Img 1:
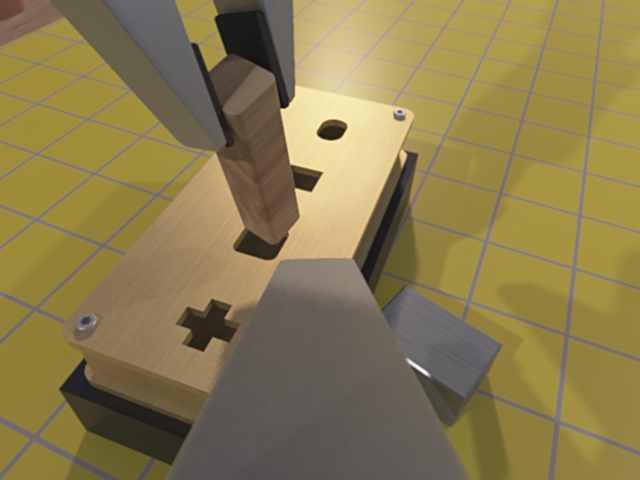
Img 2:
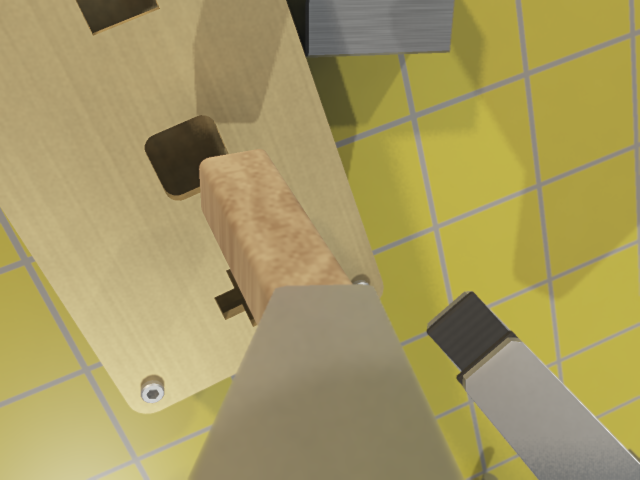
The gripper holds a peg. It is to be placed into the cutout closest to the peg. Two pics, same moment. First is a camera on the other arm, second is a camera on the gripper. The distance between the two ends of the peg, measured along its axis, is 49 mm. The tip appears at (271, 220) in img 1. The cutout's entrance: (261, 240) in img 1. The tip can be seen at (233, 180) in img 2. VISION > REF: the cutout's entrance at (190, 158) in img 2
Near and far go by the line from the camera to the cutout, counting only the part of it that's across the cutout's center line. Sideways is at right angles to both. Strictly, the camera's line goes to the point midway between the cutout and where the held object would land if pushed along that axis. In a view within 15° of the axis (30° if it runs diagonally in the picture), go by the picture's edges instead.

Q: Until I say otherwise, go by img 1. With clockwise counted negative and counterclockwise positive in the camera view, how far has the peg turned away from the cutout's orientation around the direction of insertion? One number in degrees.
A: -17°
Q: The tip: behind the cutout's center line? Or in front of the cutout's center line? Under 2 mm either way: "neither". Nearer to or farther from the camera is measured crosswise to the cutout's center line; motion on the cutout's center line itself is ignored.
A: In front
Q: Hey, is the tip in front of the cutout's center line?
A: Yes
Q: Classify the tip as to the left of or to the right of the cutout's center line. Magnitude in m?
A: 0.0032 m right
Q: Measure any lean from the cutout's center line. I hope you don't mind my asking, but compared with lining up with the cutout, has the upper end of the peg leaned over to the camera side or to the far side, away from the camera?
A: Camera side
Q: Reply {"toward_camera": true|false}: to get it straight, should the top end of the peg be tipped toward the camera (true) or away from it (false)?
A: {"toward_camera": false}
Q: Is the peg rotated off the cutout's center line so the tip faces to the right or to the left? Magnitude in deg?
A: 7 degrees right
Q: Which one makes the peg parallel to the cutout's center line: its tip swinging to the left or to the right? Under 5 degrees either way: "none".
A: Left
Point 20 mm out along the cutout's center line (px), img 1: (257, 185)
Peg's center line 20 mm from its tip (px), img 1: (259, 176)
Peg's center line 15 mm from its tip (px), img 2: (264, 235)
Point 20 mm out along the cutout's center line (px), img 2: (209, 197)
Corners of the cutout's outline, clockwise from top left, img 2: (139, 140), (209, 110), (238, 175), (171, 205)
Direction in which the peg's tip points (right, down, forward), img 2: [-0.41, -0.62, 0.67]
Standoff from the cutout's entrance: 0.0115 m
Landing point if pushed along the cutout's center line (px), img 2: (220, 160)
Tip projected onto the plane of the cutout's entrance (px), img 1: (273, 250)
